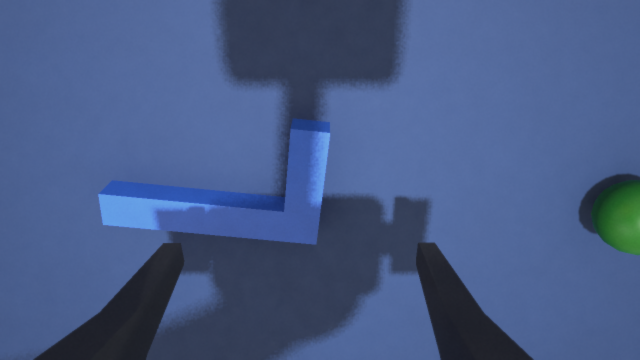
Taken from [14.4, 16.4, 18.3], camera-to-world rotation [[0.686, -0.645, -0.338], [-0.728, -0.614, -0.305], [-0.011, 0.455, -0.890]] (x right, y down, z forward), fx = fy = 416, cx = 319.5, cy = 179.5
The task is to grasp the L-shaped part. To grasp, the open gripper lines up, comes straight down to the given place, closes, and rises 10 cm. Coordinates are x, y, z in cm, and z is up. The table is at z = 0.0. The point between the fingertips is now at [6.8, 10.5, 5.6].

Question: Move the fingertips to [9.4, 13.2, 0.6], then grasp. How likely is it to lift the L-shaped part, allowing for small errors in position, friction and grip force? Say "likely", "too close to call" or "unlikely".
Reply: too close to call

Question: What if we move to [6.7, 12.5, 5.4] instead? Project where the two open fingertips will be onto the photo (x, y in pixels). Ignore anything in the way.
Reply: [138, 220] and [378, 219]

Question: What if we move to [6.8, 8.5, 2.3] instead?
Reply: [240, 232] and [431, 232]
